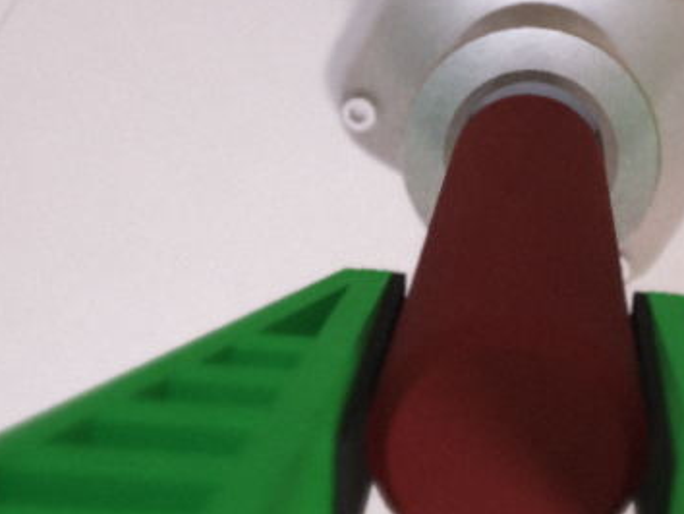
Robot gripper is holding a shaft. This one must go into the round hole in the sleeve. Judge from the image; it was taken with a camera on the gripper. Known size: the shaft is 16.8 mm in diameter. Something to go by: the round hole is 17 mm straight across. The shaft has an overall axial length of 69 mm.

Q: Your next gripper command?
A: Tilt the shaft's rear end 4.1 degrees up in the image, pivoting on its tip. Then push it straight in.

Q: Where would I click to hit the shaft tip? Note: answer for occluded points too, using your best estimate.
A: [528, 166]

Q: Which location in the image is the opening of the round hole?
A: [531, 158]

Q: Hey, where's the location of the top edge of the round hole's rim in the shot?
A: [529, 83]

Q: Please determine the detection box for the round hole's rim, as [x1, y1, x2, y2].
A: [457, 84, 604, 229]

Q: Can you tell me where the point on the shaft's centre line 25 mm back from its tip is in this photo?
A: [523, 234]

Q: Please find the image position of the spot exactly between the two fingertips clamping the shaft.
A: [516, 334]

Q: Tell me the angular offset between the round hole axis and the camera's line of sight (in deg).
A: 9.8 degrees

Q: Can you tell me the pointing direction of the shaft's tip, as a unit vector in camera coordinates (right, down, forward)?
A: [-0.05, -0.35, 0.94]

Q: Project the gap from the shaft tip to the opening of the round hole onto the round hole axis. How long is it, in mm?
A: Can't tell exactly when looking along the axis: about 0 to 11 mm. A side view would settle it.

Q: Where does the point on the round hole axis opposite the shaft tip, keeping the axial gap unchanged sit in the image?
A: [530, 166]
